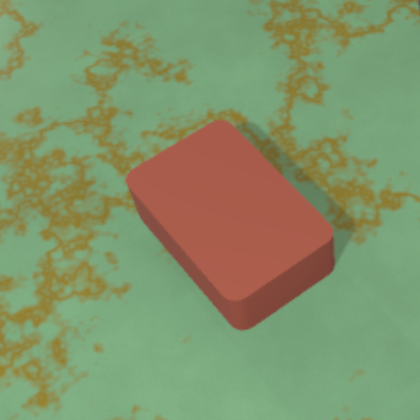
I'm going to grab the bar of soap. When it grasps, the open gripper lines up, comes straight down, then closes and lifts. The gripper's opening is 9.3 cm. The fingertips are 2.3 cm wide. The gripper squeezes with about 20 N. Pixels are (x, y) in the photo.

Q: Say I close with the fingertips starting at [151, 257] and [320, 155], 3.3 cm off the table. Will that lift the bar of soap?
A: No.
